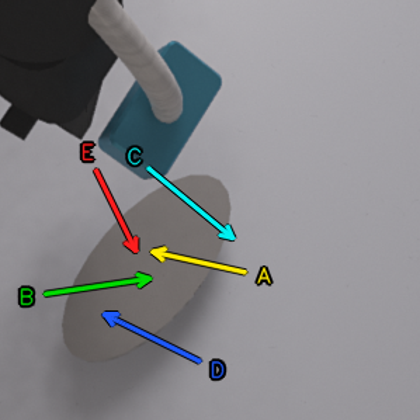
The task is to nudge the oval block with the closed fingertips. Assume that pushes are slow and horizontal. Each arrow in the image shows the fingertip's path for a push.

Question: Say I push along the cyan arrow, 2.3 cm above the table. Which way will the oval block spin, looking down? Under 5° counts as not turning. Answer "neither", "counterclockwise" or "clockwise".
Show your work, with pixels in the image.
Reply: The push goes from [148, 168] to [232, 237].
In the image, it goes mostly right.
The center of mass is at [147, 269].
The push's line passes above the center of mass.
Pushing right, above the center of mass, turns it clockwise.
Answer: clockwise
